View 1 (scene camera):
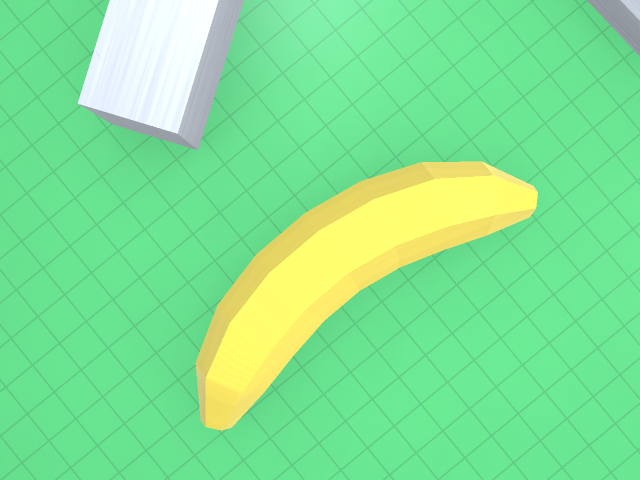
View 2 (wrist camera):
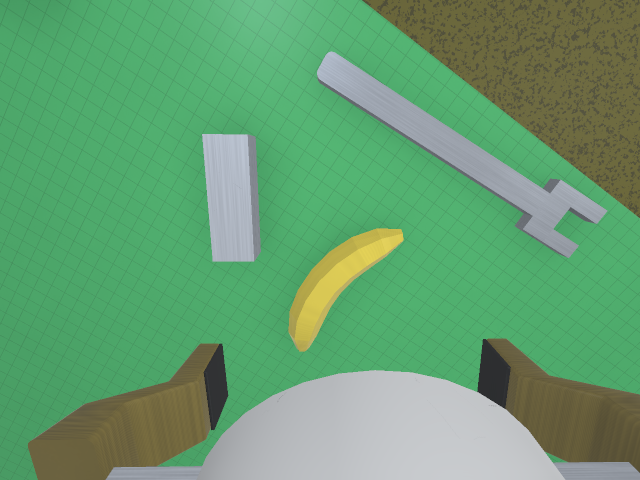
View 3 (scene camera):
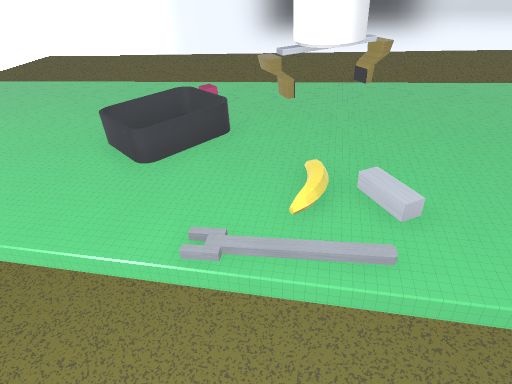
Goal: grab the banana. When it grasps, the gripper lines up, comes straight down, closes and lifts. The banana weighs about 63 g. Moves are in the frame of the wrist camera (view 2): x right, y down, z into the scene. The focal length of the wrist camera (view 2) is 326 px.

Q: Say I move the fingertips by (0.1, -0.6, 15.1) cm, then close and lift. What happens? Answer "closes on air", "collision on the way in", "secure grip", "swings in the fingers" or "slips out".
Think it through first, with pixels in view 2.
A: Open fingertips: (279, 291) and (392, 289)
Their height above the table: 0.9 cm
Way in: clear.
The fingers overlap it by 1.8 cm from their tips.
Width at the pads: 4.5 cm
Once gripped, the pads press on it head-on.
Weight: about 63 g
Center of mass: (332, 284), 1.2 cm horizontally from the middle of where it's gripped
The pads can hold that.
Answer: secure grip

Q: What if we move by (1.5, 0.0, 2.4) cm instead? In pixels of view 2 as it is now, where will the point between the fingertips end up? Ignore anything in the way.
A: (381, 347)

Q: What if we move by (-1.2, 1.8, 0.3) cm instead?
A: (318, 413)

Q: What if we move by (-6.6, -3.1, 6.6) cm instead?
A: (226, 269)

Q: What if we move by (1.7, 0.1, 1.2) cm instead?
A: (390, 358)

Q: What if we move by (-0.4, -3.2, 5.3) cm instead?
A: (335, 270)

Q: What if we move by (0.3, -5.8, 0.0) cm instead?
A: (361, 213)

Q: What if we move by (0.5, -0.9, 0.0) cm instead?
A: (365, 343)
